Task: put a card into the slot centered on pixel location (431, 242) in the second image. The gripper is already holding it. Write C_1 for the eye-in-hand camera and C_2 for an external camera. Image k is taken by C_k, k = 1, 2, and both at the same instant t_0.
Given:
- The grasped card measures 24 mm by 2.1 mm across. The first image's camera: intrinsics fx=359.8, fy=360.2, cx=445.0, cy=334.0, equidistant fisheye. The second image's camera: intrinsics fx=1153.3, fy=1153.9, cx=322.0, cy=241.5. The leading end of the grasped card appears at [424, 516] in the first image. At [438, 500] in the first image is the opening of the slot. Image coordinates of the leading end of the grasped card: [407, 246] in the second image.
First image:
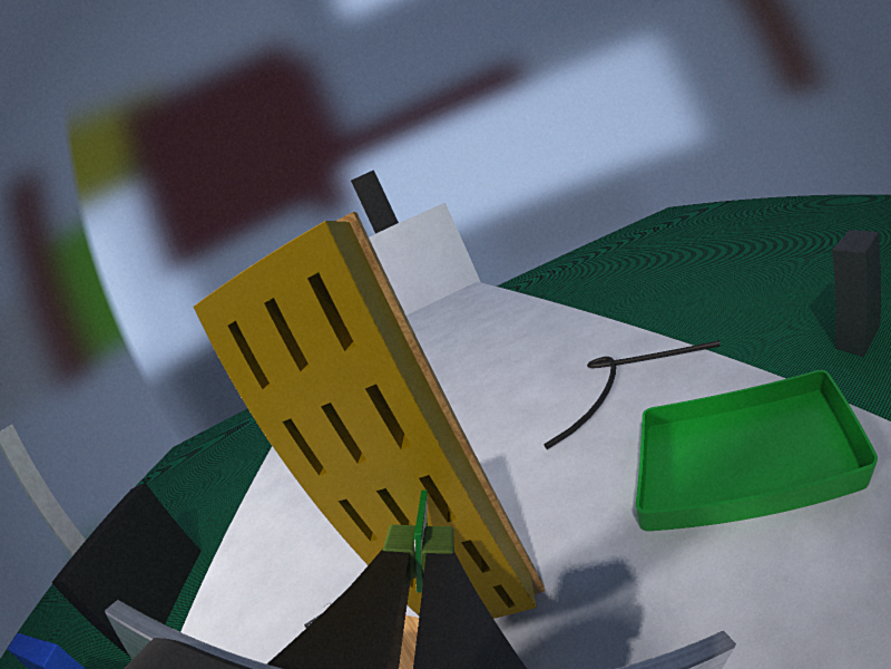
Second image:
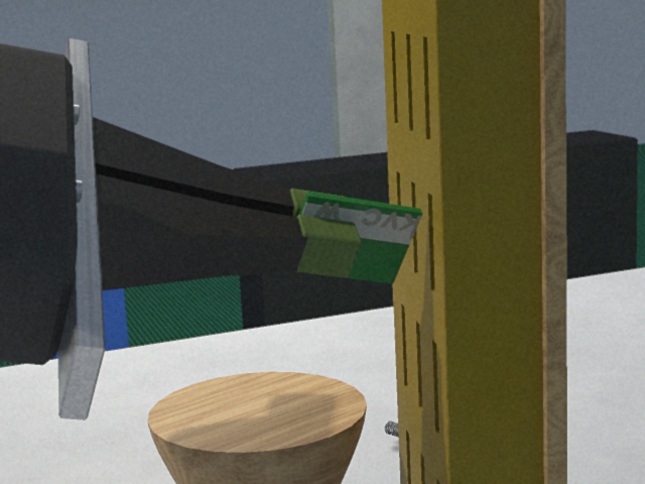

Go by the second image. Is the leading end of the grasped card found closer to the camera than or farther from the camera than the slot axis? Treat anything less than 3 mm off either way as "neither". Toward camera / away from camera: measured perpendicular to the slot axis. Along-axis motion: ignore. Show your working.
The second image: leading end at [407, 246], slot at [431, 242]
The first image: leading end at [424, 516], slot at [438, 500]
Let g be the gap along the axis, d the offset away from the second image's camera, and s the offset downward in the second image
s ≈ 0.5 mm
In the second image it looks 6.5 mm out along the axis: 0.97 g + 0.24 d = 6.5
In the first image it looks -5.0 mm across the axis (right is positive): -0.76 d + 0.65 s = -5.0
Solving: g = 5.0 mm, d = 7.0 mm
Answer: Farther
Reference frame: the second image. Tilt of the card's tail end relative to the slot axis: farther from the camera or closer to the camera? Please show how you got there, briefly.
If it were straight, the card would be seen about 77° from end-on
It's seen about 67° from end-on
Its tail end leans 77 - 67 = 10° closer to the camera, so its leading end points farther from the camera
Answer: Closer
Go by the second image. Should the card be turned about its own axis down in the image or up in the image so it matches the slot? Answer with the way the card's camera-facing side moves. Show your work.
Across its leading end, its midline runs from [392, 281] to [422, 210]
Matched to the slot, that would run from [398, 289] to [416, 203]
So it's rolled about 24° down in the image
Answer: Up
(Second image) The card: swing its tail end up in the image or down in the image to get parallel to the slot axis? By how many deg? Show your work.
Leading end at [407, 246]
10 mm back along its center line: [372, 242]
If it were straight, that would be at [370, 250]
The difference has a component of 7.8 px up in the image
At about 3.75 px/mm, that's 7.8 / 3.75 = 2.1 mm
Its tail end leans asin(2.1 / 10) = 12° that way, so its leading end points down in the image
Answer: Down, 12 deg
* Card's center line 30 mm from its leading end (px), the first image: [419, 561]
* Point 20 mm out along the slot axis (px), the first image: [436, 537]
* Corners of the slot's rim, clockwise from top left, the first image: [418, 478], [429, 474], [457, 519], [447, 522]
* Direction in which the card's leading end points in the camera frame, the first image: [0.01, -0.01, 1.00]
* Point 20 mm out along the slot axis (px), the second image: [357, 249]
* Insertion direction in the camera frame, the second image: [0.99, -0.09, 0.15]
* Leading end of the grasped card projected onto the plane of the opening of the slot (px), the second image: [425, 245]
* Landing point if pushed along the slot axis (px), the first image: [425, 508]
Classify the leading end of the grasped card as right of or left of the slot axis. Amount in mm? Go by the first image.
Left, 4.9 mm
